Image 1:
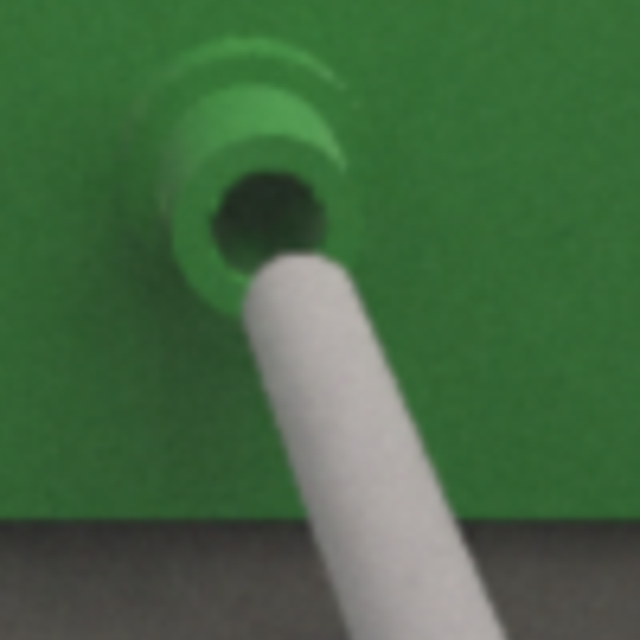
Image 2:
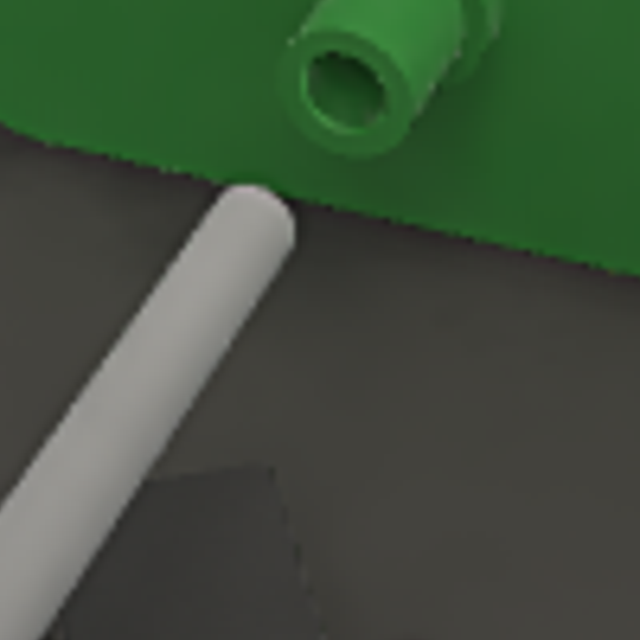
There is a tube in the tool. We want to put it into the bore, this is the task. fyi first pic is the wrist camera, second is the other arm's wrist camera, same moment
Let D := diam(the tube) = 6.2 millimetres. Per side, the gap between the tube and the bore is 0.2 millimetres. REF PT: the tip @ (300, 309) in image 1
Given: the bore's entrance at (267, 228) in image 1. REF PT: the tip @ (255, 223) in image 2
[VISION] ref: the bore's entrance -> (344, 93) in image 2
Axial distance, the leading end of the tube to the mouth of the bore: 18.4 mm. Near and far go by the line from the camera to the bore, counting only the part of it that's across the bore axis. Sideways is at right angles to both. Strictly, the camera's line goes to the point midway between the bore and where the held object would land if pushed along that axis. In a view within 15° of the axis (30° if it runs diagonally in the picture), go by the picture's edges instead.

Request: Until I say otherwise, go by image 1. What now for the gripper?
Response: It's lined up and straight, so guide it straight in.
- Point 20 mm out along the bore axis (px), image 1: (302, 320)
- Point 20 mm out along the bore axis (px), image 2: (246, 238)
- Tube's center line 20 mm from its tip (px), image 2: (140, 394)
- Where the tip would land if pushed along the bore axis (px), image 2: (344, 91)
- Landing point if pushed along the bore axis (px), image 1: (267, 225)
